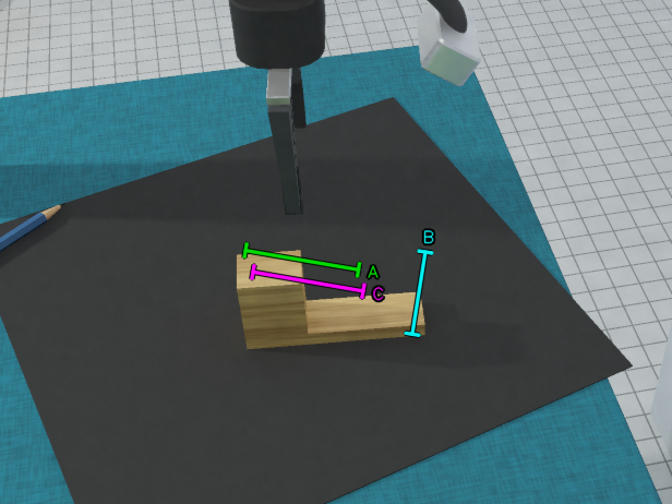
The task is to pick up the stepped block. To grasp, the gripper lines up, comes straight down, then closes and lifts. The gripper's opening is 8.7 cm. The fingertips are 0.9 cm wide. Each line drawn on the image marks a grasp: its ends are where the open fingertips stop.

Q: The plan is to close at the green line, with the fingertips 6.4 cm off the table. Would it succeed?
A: No
